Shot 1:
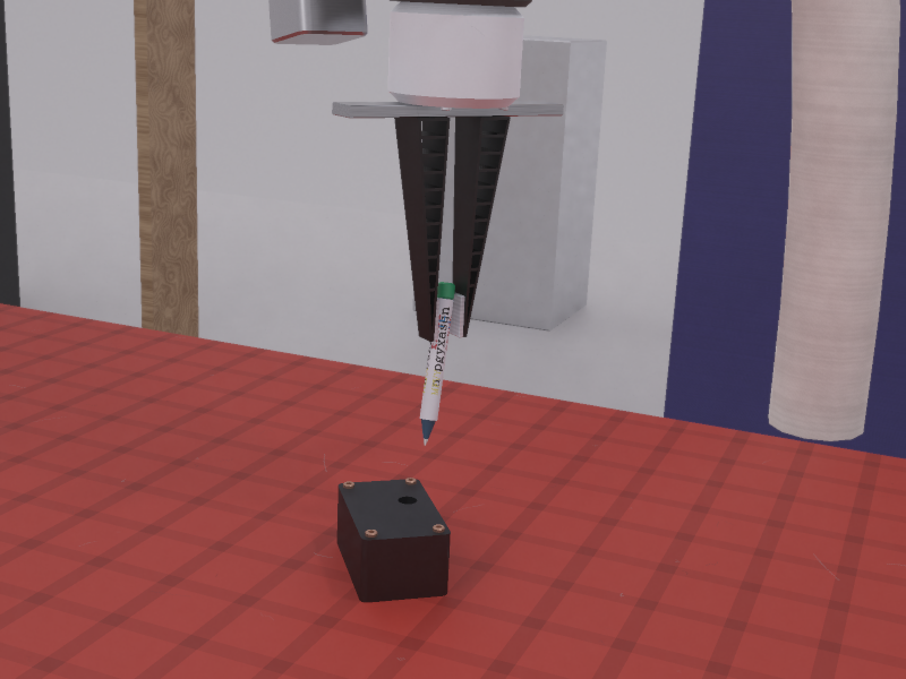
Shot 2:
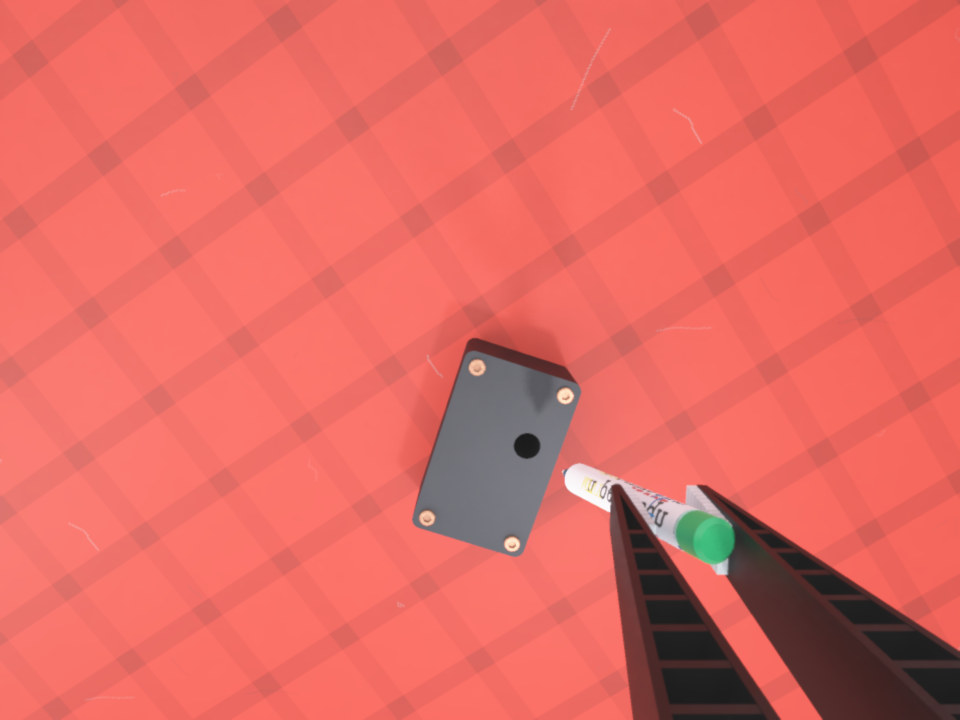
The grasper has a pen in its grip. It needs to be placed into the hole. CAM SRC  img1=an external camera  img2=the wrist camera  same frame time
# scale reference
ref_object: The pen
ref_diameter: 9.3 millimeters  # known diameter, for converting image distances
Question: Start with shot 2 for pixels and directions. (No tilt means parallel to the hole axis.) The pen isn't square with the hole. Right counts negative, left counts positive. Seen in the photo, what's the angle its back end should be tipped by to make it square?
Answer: 16°
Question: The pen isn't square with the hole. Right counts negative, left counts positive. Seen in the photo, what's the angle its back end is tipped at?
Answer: -16°
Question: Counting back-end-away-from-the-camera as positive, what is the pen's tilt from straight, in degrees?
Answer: -6 degrees
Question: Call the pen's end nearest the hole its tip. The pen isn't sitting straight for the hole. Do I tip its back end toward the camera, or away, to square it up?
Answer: Away
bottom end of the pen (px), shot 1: [425, 445]
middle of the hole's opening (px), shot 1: [407, 500]
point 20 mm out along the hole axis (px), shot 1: [408, 464]
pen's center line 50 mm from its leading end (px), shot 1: [437, 350]
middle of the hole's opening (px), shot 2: [527, 446]
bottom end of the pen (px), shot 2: [563, 471]
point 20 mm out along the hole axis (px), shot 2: [531, 464]
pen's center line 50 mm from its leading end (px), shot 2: [633, 503]
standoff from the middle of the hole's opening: 2.90 cm
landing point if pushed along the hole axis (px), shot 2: [553, 444]
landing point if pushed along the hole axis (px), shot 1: [422, 496]
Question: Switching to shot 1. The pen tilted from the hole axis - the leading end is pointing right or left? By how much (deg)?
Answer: left, 5°
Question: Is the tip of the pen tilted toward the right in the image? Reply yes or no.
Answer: no
